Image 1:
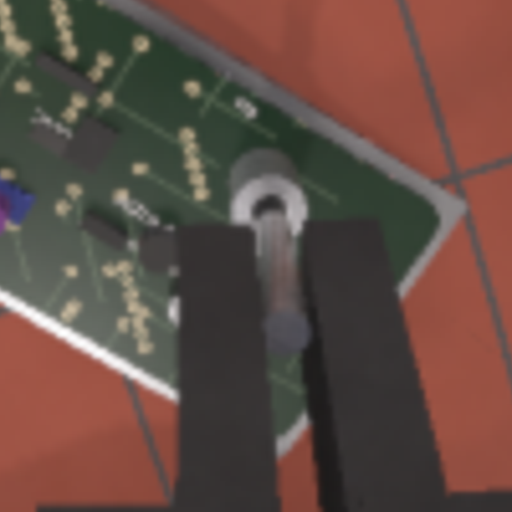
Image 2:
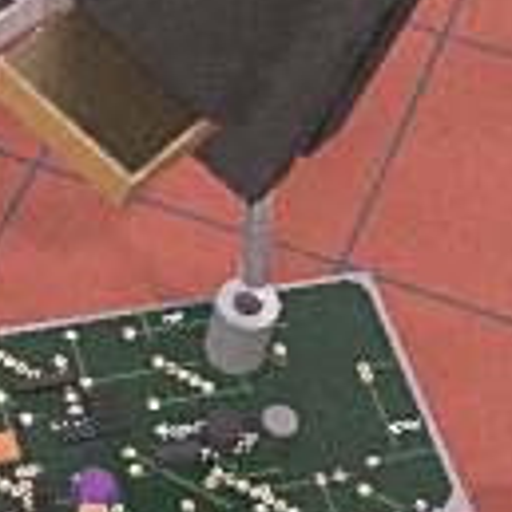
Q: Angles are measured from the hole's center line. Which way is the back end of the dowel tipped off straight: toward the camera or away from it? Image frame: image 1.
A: The back end is tipped toward the camera.
